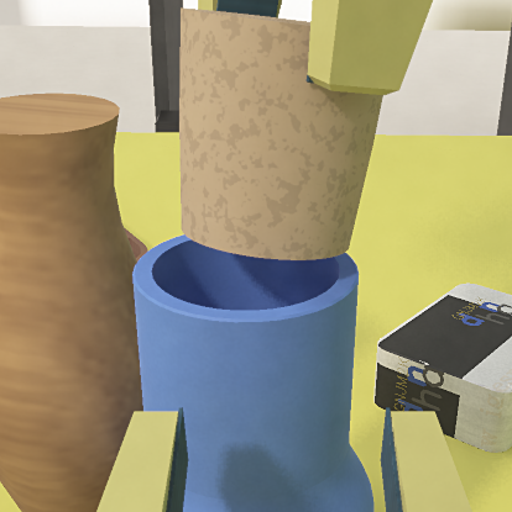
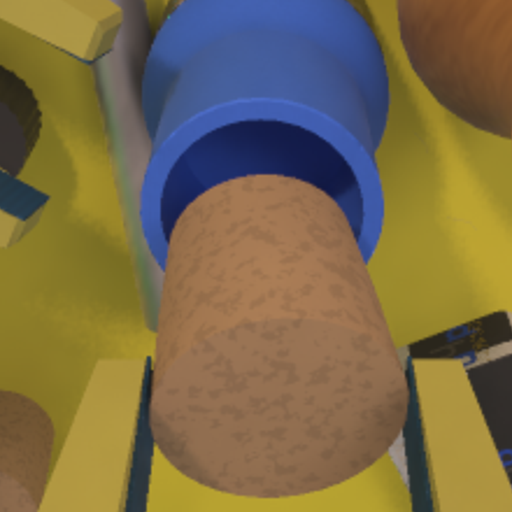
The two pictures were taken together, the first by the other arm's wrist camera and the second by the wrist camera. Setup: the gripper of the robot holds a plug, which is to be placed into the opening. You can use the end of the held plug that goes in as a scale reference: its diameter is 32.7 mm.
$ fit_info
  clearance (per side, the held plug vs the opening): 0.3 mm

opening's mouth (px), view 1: [246, 267]
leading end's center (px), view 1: [265, 235]
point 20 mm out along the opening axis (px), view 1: [245, 157]
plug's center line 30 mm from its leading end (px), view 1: [284, 57]
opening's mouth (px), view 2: [262, 215]
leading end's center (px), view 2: [261, 252]
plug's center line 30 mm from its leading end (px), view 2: [276, 385]
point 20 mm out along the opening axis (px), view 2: [259, 277]
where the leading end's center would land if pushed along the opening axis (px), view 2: [261, 236]
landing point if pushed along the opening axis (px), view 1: [265, 264]
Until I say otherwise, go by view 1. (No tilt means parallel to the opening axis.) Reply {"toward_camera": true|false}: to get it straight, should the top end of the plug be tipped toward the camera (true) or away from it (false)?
{"toward_camera": true}
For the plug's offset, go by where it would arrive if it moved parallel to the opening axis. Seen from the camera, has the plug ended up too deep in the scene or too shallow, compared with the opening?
Too deep
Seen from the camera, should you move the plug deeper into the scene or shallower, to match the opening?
Shallower
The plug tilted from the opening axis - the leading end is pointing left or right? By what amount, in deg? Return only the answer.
left, 6°
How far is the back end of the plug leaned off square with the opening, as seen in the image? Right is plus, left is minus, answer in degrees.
6°
